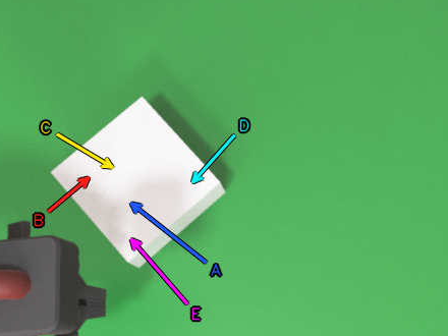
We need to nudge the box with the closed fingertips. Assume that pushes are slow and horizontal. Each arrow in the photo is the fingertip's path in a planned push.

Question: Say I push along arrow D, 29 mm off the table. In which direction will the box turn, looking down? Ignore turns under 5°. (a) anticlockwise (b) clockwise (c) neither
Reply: b
